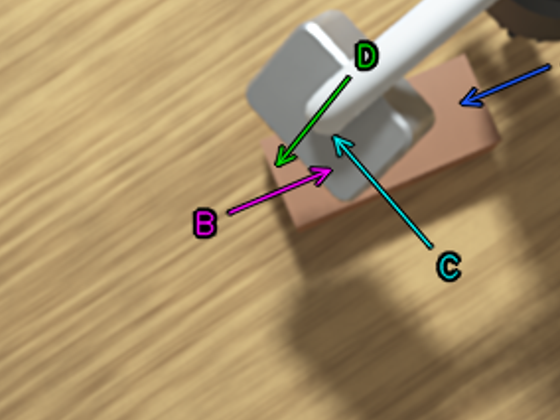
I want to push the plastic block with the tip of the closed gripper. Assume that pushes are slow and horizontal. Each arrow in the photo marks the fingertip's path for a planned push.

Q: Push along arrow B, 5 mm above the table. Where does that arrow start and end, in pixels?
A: From (229, 212) to (329, 170)

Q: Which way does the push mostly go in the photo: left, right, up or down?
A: right

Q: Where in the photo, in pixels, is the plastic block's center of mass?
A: (379, 145)

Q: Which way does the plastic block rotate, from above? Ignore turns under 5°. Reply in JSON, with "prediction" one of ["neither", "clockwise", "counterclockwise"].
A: {"prediction": "neither"}
